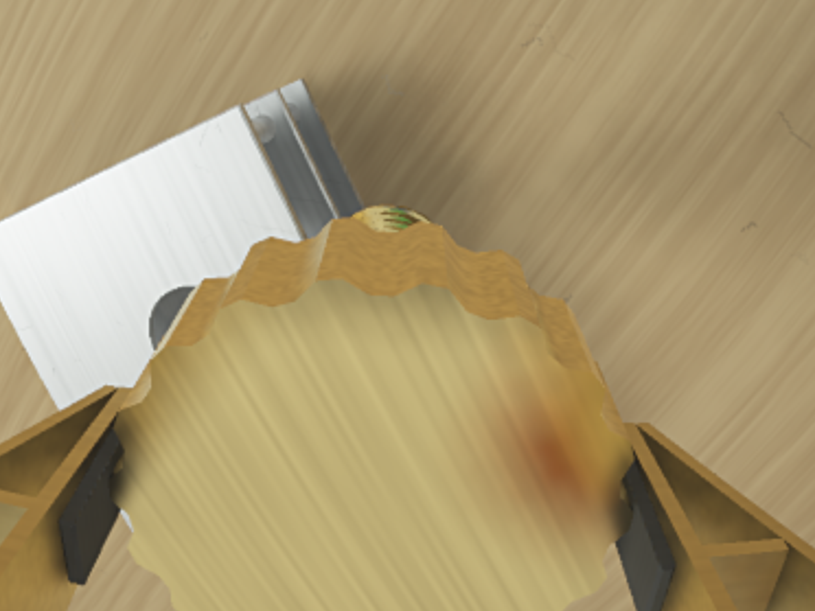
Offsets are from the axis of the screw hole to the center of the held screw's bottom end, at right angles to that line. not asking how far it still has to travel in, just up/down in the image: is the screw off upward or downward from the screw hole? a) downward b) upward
b
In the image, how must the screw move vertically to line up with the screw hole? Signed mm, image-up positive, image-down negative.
-19 mm
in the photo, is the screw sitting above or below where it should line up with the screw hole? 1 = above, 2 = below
1
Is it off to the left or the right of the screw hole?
right
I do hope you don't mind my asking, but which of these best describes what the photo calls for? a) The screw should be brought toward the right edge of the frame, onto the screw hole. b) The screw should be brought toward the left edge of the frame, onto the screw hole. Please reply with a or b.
b
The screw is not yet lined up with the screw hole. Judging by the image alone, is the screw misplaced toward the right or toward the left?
Toward the right
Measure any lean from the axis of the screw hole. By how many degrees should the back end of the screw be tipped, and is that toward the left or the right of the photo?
10°, toward the left.
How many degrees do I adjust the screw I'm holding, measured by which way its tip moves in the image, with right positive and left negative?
10°
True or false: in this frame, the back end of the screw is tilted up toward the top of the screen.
False
